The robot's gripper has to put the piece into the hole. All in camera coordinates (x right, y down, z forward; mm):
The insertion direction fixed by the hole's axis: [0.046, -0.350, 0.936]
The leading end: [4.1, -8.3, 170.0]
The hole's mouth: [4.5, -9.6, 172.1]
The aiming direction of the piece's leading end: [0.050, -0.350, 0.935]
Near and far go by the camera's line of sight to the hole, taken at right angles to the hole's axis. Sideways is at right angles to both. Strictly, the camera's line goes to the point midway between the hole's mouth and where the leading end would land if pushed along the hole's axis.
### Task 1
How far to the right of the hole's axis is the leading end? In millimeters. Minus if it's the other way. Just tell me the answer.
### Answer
-0.3
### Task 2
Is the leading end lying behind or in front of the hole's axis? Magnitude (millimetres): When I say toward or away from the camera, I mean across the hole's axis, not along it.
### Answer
behind, 0.5 mm
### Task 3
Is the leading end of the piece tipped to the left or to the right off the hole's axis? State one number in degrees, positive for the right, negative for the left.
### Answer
0
